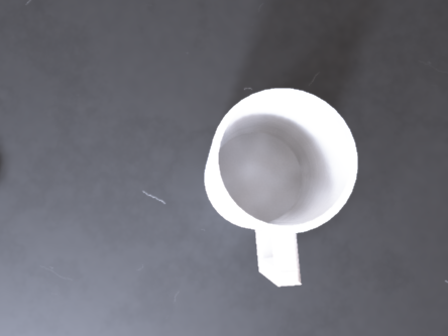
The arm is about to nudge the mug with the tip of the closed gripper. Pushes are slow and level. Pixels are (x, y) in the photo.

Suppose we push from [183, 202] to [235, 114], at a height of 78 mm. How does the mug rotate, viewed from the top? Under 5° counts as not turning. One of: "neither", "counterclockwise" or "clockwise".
clockwise
